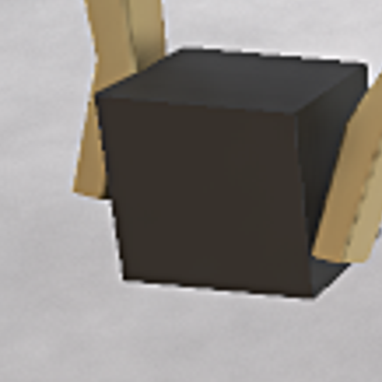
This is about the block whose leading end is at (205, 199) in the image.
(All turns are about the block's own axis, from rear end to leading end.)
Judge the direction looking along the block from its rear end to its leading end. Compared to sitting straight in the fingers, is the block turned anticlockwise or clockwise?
Clockwise
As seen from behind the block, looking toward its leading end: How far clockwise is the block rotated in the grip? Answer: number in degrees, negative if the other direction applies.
8
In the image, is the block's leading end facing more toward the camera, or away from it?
Toward
